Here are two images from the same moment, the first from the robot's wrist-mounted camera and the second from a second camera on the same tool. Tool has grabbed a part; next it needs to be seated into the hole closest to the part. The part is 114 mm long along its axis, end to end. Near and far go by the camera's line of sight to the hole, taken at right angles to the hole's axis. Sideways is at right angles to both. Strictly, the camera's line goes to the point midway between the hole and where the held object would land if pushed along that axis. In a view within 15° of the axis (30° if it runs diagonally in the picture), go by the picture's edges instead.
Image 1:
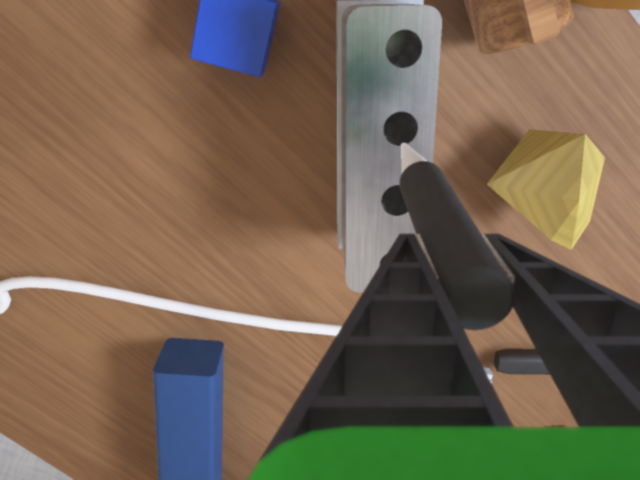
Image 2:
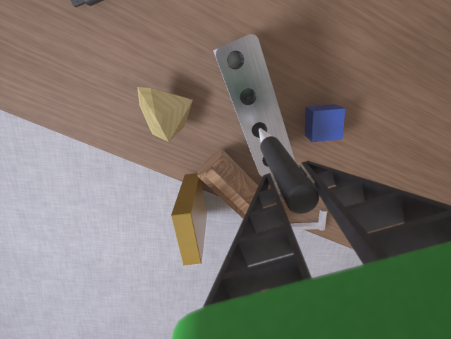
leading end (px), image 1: x=403, y=145
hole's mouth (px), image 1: x=400, y=128
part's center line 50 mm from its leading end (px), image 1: x=425, y=189
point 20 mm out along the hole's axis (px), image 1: x=408, y=141
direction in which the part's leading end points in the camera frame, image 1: [0.02, -0.40, 0.92]
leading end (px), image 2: x=260, y=129
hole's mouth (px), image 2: x=259, y=129
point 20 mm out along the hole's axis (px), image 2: x=262, y=136
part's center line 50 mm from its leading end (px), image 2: x=272, y=149
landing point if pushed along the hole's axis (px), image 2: x=258, y=125
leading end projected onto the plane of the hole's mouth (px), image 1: x=399, y=138
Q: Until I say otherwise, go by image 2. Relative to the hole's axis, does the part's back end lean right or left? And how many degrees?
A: right, 1°
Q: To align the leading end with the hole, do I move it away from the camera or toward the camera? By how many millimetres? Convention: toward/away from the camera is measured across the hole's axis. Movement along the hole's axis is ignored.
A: away, 3.5 mm
